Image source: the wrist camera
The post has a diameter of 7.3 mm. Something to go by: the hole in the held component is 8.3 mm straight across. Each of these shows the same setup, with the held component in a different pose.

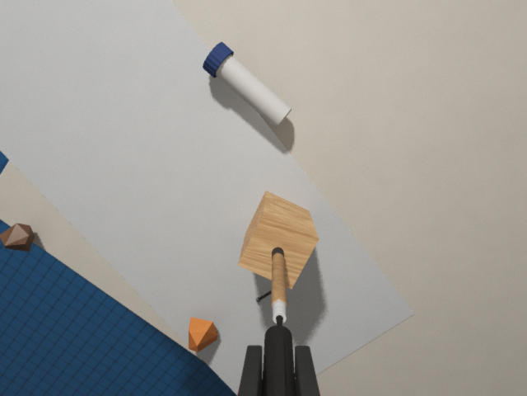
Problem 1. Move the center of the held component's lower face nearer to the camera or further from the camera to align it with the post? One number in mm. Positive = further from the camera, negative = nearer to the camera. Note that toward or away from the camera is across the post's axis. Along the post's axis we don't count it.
1
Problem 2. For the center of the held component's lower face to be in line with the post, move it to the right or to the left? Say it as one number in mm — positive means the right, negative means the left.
1
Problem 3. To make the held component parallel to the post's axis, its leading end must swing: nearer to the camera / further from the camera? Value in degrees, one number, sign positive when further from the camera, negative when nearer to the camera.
1
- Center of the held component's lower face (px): [278, 336]
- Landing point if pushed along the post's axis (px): [278, 324]
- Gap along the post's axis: 9 mm

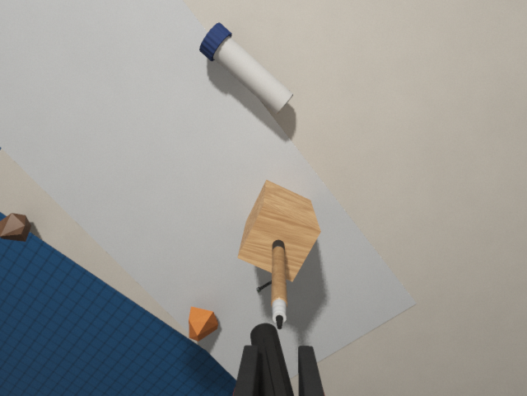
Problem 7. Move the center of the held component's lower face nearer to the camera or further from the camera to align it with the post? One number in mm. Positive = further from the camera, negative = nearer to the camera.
0
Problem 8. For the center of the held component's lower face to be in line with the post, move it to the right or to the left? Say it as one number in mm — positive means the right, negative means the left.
7
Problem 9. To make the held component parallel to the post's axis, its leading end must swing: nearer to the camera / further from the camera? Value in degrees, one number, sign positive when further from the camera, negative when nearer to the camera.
1
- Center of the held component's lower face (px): [263, 334]
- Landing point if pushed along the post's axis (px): [264, 327]
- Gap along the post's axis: 4 mm

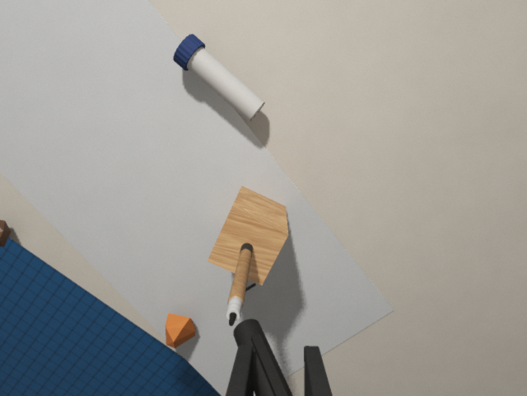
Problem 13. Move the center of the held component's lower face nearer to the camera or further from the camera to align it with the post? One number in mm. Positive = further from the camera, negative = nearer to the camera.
5
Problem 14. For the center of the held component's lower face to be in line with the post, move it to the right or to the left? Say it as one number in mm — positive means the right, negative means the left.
-7
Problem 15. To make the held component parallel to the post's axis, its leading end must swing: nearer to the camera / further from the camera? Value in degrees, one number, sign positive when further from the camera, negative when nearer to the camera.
10
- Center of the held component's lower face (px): [246, 329]
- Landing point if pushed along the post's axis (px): [247, 317]
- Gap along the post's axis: 8 mm

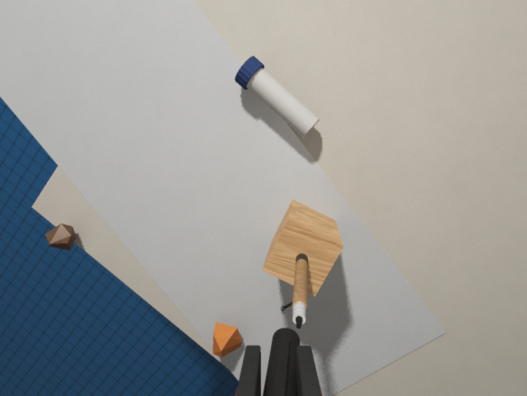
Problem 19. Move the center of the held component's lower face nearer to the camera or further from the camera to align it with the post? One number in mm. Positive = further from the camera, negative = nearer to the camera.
0
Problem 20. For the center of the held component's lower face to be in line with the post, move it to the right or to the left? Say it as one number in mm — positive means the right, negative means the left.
5
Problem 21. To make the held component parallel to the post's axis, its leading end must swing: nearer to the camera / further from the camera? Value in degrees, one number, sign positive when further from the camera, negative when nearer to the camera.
0
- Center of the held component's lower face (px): [286, 339]
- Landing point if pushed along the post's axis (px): [287, 325]
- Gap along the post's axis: 11 mm
